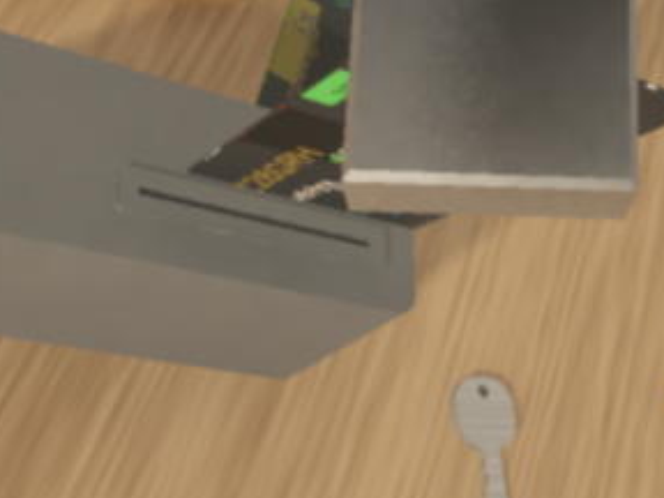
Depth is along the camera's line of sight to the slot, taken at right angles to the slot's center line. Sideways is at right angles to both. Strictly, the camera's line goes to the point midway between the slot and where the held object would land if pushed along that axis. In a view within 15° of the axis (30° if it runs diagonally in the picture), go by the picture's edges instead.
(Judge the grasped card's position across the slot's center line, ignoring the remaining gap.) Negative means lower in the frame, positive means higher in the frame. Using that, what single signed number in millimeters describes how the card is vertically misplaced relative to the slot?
-3.1 mm
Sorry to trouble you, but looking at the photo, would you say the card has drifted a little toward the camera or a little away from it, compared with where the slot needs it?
away
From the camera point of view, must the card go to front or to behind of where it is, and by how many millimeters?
To front, 4.0 mm
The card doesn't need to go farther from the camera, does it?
No, it doesn't.
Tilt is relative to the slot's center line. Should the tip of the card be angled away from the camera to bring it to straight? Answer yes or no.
no
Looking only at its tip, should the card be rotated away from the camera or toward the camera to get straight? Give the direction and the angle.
Toward the camera, 6°
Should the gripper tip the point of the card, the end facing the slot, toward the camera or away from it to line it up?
Toward the camera
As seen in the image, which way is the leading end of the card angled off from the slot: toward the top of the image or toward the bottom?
top
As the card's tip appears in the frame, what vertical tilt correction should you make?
Tip tilted down
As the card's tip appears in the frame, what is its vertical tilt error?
Tip tilted up
